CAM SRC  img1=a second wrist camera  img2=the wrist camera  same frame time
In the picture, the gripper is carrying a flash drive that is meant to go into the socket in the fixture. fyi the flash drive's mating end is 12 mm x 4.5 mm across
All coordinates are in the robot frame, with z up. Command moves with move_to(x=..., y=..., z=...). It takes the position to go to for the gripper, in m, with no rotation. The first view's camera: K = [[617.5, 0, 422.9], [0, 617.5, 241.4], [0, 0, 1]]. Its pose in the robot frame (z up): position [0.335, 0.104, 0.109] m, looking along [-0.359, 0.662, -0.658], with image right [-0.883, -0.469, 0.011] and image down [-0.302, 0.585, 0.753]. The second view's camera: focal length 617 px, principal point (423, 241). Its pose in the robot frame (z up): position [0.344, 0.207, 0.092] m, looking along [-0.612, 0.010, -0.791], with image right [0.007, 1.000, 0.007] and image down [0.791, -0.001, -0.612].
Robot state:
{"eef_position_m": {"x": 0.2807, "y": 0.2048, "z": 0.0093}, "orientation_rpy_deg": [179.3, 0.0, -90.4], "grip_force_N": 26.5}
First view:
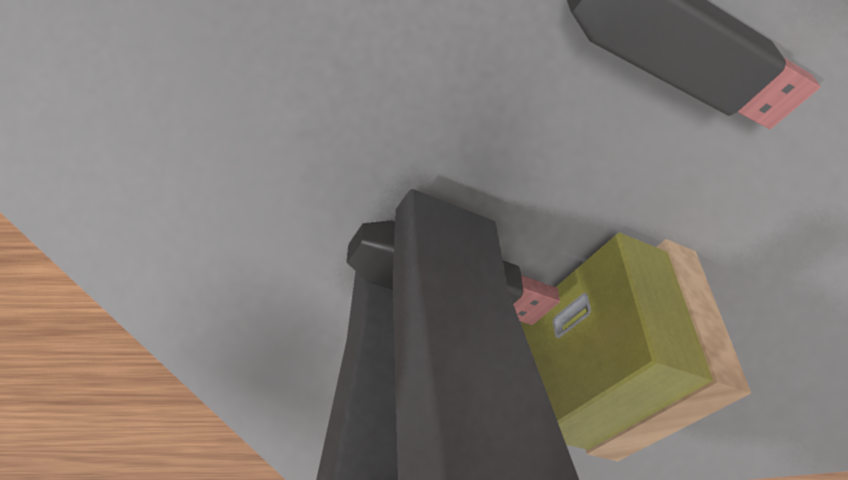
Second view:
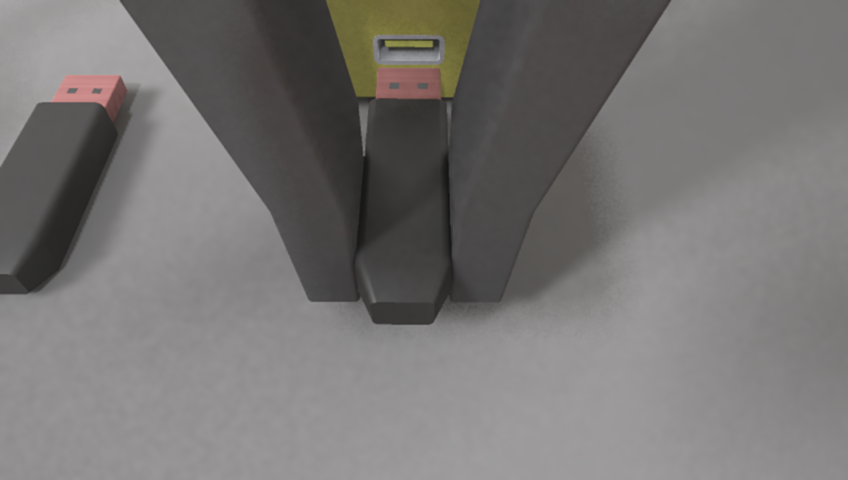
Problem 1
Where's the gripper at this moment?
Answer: {"x": 0.2807, "y": 0.2048, "z": 0.0093}

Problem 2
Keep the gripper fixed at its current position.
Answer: move_to(x=0.2807, y=0.2048, z=0.0093)

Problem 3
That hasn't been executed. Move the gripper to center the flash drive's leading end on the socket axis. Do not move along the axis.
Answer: move_to(x=0.2807, y=0.2046, z=0.0096)

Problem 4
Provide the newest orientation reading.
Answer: [179.3, 0.0, -90.4]
